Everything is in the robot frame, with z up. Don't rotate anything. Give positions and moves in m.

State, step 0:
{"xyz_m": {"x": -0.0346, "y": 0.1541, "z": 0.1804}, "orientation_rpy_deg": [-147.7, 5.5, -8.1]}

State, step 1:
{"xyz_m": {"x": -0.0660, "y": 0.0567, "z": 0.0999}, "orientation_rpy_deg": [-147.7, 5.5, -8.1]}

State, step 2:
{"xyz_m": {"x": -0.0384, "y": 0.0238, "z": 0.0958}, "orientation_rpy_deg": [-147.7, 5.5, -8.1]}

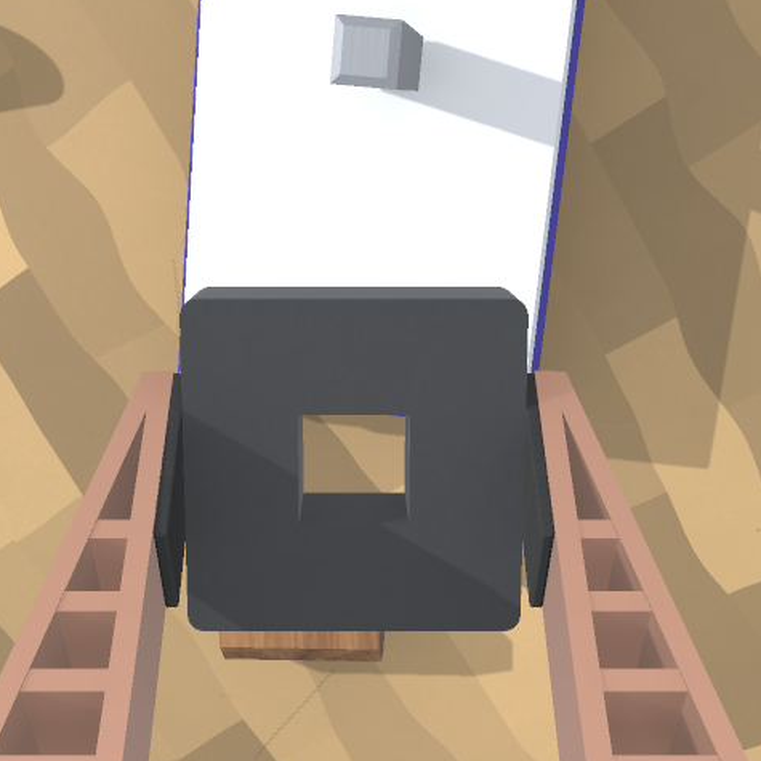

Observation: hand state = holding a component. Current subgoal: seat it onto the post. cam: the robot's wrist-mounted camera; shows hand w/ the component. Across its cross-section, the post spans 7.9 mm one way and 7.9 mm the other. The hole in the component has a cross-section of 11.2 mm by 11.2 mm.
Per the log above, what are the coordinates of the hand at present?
{"x": -0.0384, "y": 0.0238, "z": 0.0958}
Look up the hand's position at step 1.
{"x": -0.0660, "y": 0.0567, "z": 0.0999}
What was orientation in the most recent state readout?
[-147.7, 5.5, -8.1]
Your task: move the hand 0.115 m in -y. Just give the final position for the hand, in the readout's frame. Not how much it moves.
{"x": -0.0384, "y": -0.0912, "z": 0.0958}
